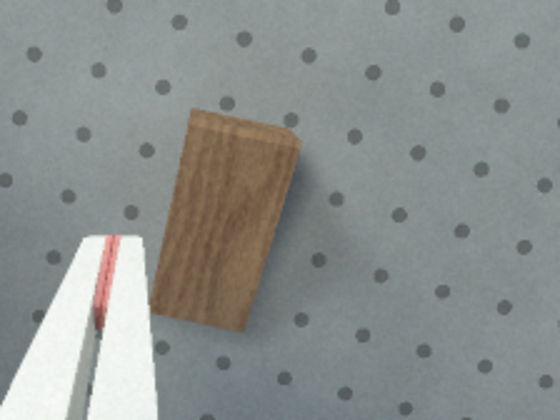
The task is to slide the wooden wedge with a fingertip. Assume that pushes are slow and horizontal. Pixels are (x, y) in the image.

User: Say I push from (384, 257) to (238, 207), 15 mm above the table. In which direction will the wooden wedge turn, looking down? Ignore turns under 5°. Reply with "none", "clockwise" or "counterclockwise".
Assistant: none

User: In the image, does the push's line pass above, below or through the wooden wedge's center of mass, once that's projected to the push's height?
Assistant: Through it

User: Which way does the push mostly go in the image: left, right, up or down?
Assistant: left
